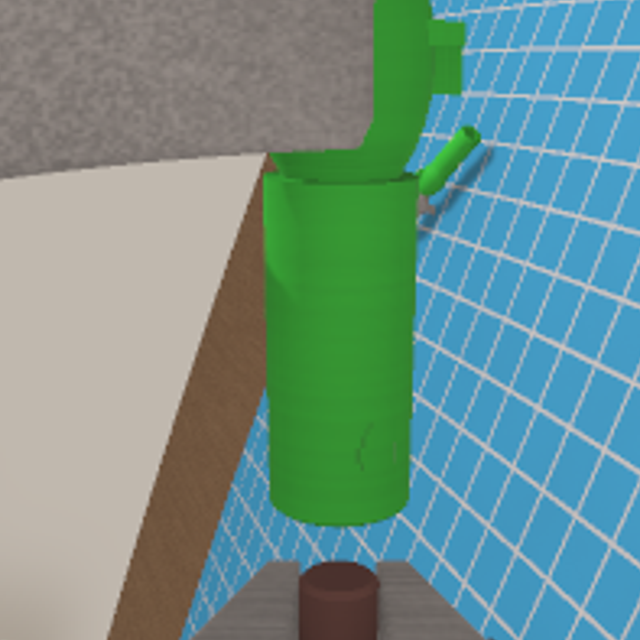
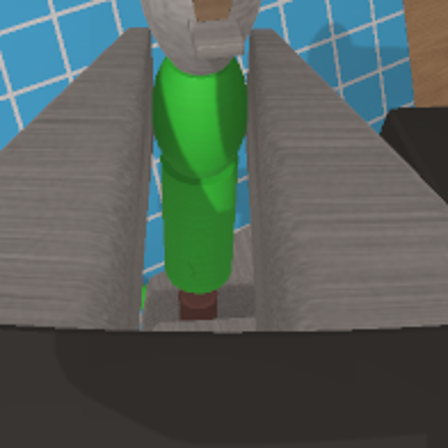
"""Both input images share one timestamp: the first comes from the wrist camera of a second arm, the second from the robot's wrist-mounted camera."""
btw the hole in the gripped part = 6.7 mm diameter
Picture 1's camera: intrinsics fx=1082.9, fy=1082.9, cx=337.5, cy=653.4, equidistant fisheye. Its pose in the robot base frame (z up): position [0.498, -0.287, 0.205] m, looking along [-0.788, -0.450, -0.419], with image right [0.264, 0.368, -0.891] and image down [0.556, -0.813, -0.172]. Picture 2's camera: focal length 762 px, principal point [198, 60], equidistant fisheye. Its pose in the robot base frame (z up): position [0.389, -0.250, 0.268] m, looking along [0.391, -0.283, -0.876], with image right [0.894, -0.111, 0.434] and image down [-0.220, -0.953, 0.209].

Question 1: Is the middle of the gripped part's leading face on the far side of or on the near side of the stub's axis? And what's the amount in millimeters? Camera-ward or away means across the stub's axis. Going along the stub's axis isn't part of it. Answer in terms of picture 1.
0.0 mm
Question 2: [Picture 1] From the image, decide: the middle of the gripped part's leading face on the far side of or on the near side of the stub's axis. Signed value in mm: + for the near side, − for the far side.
0.0
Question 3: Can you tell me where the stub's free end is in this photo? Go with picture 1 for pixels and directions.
[338, 575]
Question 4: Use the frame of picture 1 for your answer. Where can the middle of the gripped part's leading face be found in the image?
[339, 499]
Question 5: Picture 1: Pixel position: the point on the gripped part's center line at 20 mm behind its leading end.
[340, 238]
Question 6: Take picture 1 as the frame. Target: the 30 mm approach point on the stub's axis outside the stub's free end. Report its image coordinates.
[340, 190]
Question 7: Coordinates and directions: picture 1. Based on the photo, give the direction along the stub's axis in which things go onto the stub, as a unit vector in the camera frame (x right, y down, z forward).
[0.00, 0.85, 0.53]
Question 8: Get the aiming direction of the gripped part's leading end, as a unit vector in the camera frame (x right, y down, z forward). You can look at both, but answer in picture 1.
[0.00, 0.85, 0.53]
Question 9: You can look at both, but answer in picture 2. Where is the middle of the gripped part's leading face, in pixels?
[198, 267]
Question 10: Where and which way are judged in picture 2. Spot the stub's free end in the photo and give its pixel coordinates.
[198, 291]
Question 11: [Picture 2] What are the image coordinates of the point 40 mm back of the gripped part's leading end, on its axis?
[200, 66]
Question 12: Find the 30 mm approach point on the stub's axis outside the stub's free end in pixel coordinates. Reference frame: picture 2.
[199, 163]
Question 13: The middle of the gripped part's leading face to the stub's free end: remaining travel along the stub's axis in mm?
6.6 mm
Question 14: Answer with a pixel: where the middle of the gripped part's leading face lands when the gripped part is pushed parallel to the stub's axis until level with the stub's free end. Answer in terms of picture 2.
[198, 291]
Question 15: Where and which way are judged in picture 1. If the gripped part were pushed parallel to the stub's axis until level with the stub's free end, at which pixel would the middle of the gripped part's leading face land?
[338, 575]
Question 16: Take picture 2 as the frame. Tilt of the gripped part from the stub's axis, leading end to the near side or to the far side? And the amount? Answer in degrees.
0 deg
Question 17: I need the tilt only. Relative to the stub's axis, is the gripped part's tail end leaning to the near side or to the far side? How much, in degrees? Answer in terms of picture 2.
0 deg
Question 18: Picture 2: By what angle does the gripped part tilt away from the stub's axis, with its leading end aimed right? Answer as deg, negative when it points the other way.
0
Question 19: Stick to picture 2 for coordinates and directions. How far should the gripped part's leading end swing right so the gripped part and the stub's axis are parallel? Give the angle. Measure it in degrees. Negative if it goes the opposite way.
0
